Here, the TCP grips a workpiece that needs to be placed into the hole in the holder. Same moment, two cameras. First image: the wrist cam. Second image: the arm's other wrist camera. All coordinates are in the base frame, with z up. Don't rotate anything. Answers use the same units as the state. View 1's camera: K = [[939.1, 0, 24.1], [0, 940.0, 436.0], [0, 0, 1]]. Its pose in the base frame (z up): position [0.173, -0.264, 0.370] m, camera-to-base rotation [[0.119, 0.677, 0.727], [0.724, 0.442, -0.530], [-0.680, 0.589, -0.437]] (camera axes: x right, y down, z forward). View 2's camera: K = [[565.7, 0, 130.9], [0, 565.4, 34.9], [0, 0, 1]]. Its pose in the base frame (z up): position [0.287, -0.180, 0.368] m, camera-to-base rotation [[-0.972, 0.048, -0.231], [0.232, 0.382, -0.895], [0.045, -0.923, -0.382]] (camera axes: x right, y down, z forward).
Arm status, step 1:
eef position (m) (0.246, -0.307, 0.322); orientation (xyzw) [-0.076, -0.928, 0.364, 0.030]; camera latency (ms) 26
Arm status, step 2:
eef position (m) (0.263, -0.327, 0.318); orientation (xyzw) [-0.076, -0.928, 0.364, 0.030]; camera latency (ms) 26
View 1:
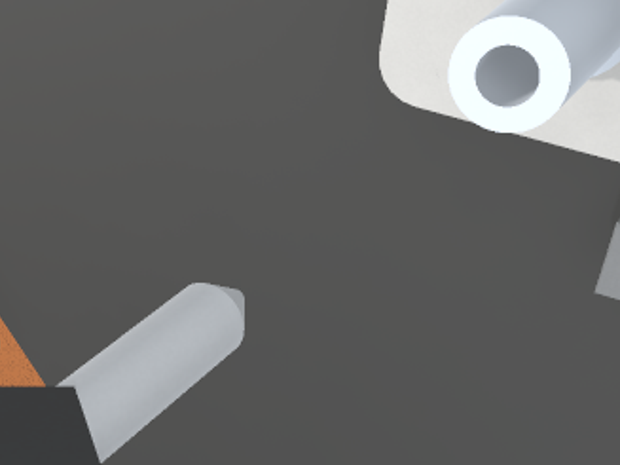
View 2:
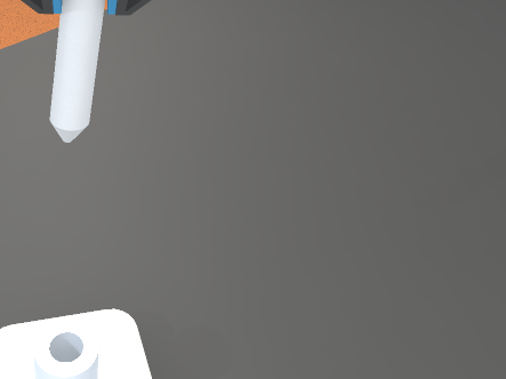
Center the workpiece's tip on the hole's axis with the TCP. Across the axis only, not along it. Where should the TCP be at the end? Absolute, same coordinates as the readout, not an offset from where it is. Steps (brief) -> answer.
Now at (0.263, -0.327, 0.318)
Move by (0.001, 0.004, 0.000)
x: 0.263 + 0.001 = 0.264
y: -0.327 + 0.004 = -0.323
z: 0.318 + 0.000 = 0.318
Final answer: (0.264, -0.323, 0.318)
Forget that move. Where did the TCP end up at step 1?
(0.246, -0.307, 0.322)
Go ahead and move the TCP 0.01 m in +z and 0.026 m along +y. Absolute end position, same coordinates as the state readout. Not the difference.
(0.263, -0.301, 0.328)
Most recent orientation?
[-0.076, -0.928, 0.364, 0.030]
